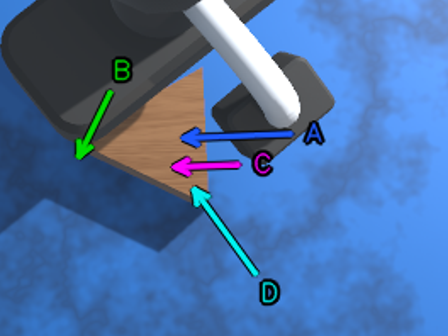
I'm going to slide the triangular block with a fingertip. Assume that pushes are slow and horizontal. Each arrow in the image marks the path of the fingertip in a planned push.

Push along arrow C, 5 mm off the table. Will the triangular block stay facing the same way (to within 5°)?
No
